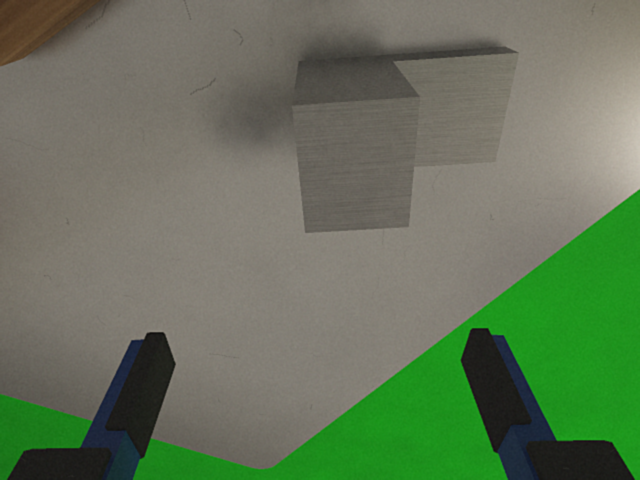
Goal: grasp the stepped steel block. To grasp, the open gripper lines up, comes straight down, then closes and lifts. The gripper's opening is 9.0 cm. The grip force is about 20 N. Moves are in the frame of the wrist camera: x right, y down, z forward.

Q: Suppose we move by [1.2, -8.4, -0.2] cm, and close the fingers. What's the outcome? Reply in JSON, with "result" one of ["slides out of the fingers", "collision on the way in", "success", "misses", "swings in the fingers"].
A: {"result": "success"}
